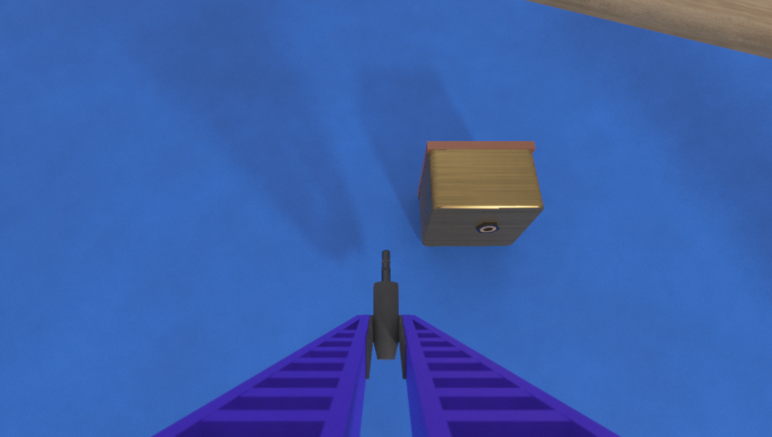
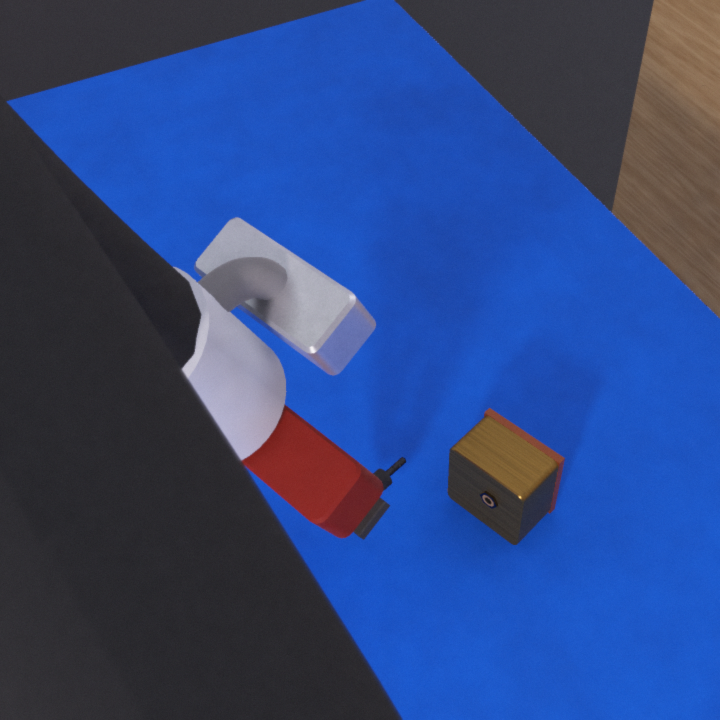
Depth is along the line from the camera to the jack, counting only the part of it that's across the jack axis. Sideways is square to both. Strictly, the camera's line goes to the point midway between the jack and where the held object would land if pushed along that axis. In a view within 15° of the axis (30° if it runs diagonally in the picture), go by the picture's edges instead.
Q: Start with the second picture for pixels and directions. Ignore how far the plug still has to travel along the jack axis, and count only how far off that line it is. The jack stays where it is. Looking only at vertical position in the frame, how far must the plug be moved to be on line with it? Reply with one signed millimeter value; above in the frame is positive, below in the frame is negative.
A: -42.5 mm
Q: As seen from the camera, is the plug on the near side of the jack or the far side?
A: far
